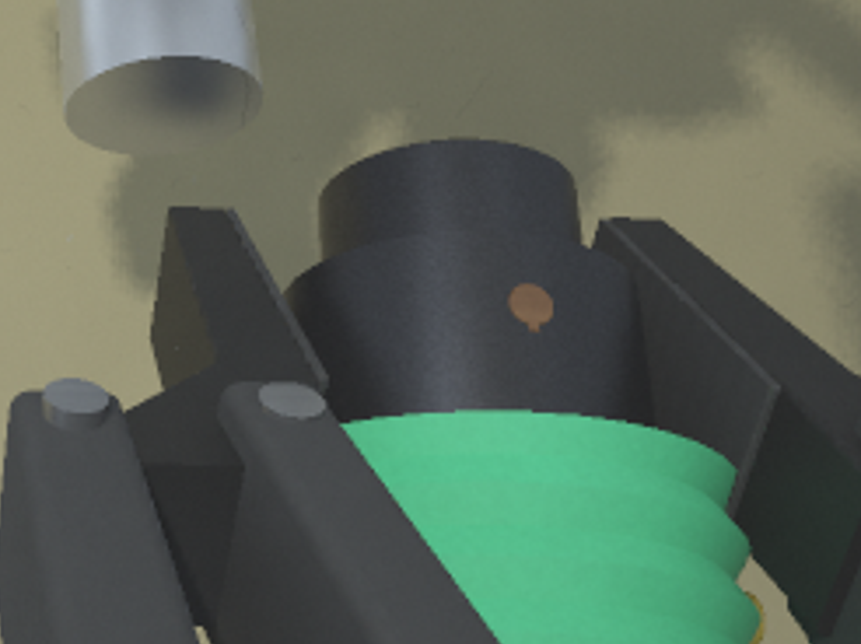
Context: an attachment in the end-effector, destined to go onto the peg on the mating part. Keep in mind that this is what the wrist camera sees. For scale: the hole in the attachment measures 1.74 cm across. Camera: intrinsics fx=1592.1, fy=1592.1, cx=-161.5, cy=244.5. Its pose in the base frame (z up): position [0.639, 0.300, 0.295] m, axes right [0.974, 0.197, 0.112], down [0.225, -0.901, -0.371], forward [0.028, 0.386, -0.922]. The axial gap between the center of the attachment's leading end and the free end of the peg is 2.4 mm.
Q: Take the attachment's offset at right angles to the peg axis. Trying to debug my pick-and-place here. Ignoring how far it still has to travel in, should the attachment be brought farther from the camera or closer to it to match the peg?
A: Closer
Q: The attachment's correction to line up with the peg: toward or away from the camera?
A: Toward
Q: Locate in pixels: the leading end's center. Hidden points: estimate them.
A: [443, 197]
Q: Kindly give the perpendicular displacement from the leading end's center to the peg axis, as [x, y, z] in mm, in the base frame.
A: [-29.0, -4.9, 8.7]
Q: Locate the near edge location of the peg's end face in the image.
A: [148, 58]
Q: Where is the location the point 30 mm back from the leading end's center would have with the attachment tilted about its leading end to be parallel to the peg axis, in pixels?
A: [499, 510]
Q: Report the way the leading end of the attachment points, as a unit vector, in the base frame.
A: [-0.10, 0.99, -0.06]
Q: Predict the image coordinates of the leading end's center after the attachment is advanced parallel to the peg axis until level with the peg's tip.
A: [439, 174]
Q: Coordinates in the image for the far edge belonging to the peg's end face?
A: [175, 153]
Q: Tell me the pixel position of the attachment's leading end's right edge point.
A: [575, 189]
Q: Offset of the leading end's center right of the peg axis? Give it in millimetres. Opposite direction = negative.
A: 23
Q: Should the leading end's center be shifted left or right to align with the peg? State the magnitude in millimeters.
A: Left, 23 mm
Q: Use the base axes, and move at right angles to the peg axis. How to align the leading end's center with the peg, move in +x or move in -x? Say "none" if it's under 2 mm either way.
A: -x
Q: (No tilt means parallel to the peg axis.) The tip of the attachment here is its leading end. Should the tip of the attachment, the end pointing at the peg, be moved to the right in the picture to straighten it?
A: No
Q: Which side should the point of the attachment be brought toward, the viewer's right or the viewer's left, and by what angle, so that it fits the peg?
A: The viewer's left, 5°
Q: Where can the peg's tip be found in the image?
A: [162, 108]
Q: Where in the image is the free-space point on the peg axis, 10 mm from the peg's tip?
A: [172, 210]
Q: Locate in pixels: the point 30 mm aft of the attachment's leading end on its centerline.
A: [468, 508]
